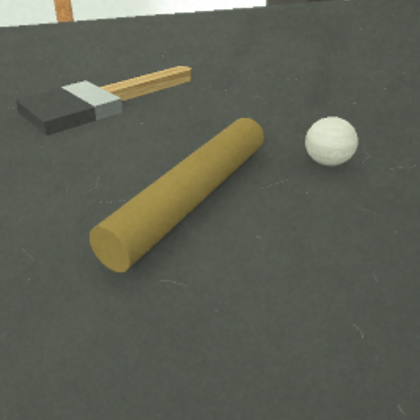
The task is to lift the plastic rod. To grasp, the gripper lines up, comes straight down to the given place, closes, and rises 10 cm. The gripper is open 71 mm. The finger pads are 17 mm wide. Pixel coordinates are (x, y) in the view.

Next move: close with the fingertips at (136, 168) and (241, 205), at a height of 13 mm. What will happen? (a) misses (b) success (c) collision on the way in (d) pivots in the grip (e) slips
b
